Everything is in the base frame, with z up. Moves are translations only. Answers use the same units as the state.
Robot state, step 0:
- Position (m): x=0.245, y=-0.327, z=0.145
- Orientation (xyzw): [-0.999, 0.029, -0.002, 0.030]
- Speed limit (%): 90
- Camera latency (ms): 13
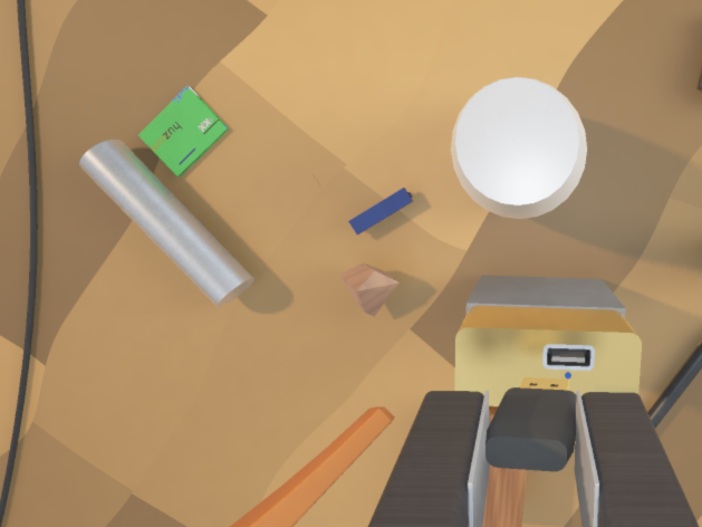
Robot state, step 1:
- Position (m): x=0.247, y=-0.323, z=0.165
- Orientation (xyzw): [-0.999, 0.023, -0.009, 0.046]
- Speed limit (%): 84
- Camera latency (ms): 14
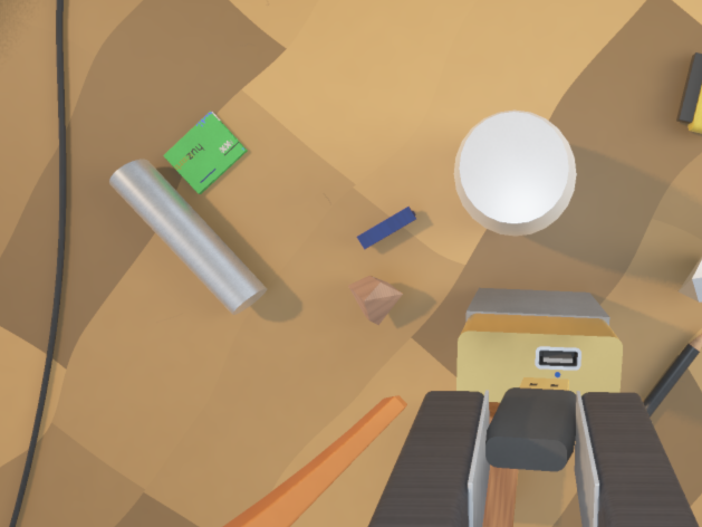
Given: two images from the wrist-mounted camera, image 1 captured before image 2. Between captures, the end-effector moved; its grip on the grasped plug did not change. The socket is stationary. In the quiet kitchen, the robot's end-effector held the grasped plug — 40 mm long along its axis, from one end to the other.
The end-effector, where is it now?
x=0.247, y=-0.323, z=0.165

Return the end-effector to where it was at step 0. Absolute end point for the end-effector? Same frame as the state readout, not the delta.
x=0.245, y=-0.327, z=0.145
